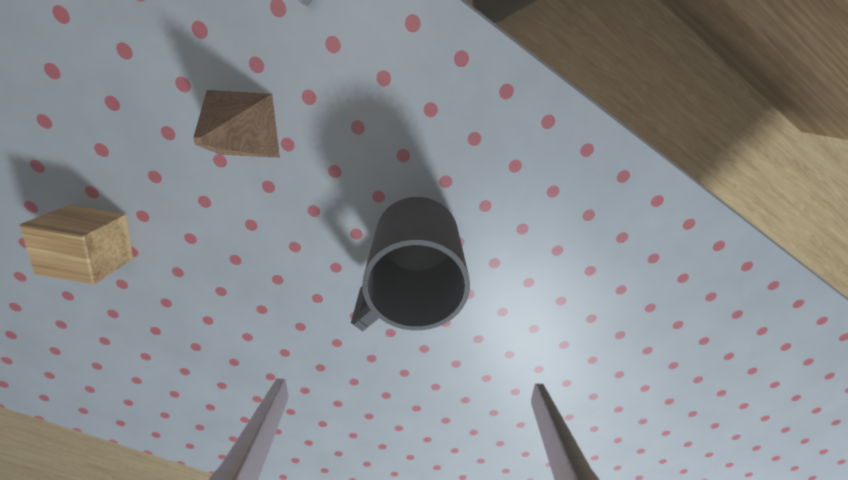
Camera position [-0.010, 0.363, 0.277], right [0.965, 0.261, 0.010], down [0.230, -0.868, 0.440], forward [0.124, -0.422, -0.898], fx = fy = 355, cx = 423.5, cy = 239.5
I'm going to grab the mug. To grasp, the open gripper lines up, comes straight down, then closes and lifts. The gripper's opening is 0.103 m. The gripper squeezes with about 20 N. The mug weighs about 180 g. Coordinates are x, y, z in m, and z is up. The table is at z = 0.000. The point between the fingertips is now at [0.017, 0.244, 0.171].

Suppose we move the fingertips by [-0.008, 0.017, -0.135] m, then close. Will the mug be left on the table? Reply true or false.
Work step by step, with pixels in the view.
Open fingertips: [340, 219] and [480, 223]
Their height above the table: 0.035 m
Way in: clear.
The fingers overlap it by 0.045 m from their tips.
They meet a corner or a slope.
That's too steep for friction to hold.
Answer: true

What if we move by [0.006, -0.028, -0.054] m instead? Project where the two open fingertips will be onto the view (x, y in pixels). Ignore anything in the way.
[322, 347] and [497, 351]

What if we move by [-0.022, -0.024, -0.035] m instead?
[262, 358] and [458, 362]
